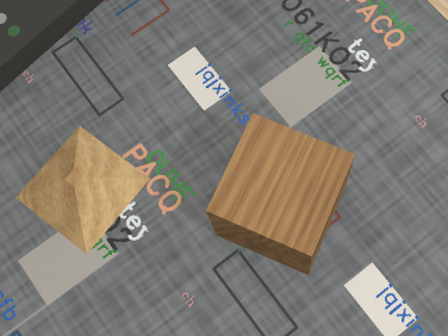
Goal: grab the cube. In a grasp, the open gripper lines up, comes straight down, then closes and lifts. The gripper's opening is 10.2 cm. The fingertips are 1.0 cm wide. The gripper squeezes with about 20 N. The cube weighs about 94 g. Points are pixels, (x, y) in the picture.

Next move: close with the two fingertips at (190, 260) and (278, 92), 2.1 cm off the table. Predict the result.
It's held firmly, and lifts cleanly.
